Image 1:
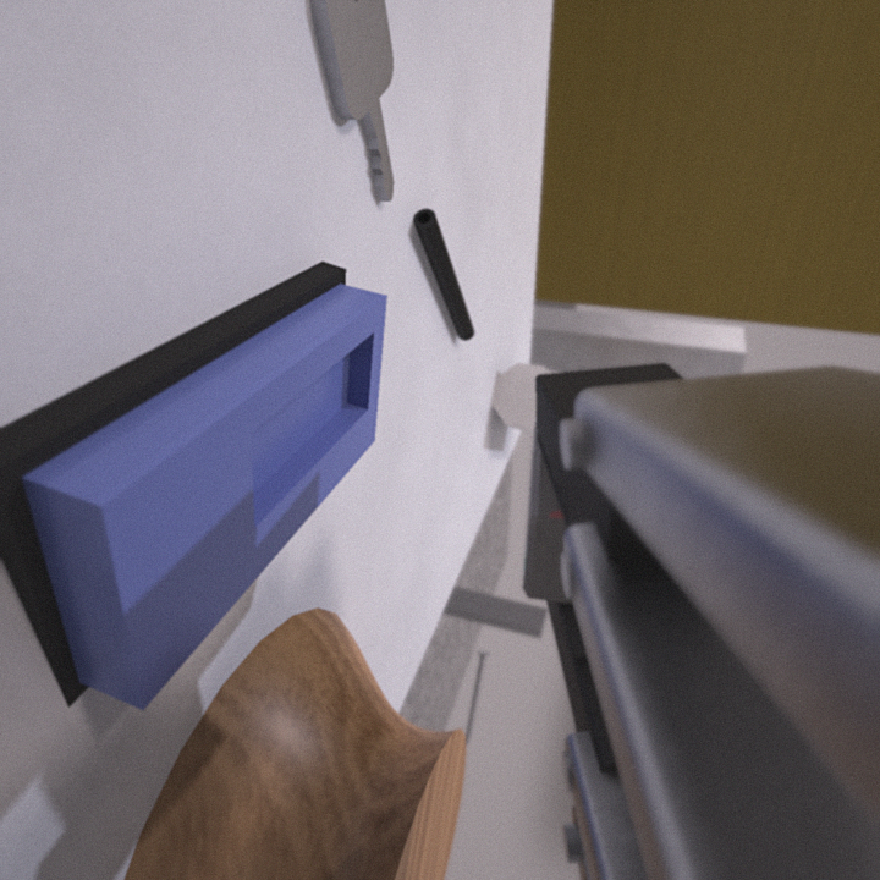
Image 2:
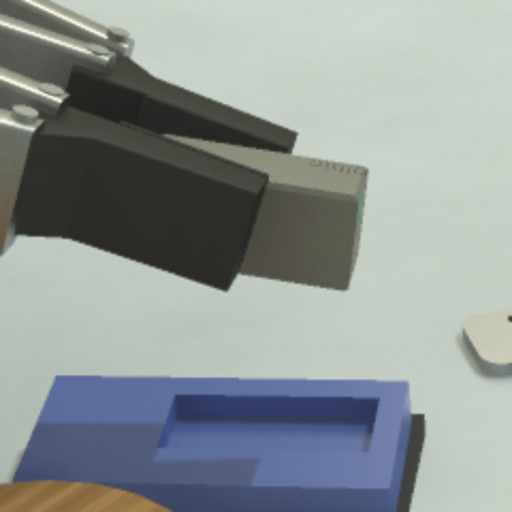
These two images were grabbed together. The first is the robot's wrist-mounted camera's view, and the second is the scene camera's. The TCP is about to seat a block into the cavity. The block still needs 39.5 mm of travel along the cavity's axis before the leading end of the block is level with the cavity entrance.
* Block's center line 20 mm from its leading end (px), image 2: (257, 165)
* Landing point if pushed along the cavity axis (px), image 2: (270, 419)
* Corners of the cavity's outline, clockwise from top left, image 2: (174, 394), (379, 397), (369, 452), (156, 448)
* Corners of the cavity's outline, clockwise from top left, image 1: (250, 433), (374, 332), (368, 409), (254, 528)
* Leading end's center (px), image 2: (249, 259)
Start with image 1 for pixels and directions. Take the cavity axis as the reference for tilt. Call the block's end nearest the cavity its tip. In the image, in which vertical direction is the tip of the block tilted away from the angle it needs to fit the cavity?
Down
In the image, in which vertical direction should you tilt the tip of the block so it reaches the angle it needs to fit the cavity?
Up
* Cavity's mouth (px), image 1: (321, 419)
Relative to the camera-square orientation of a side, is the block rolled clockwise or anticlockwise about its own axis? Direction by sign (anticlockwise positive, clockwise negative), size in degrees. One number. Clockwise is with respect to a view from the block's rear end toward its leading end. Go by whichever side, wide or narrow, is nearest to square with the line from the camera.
34
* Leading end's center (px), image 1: (531, 477)
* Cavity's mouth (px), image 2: (269, 422)
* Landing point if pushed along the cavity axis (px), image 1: (321, 414)
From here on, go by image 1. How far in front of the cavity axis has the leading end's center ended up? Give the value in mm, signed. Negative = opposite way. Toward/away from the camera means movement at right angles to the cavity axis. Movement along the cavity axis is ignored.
1
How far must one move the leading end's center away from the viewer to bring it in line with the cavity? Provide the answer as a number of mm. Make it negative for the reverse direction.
1
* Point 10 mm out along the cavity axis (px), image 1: (371, 434)
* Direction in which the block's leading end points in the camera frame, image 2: [-0.12, 0.84, 0.54]
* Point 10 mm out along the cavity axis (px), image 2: (264, 383)
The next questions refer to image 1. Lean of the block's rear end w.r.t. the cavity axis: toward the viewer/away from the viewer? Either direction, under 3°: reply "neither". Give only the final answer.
Away
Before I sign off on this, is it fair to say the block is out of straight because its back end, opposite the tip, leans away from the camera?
Yes
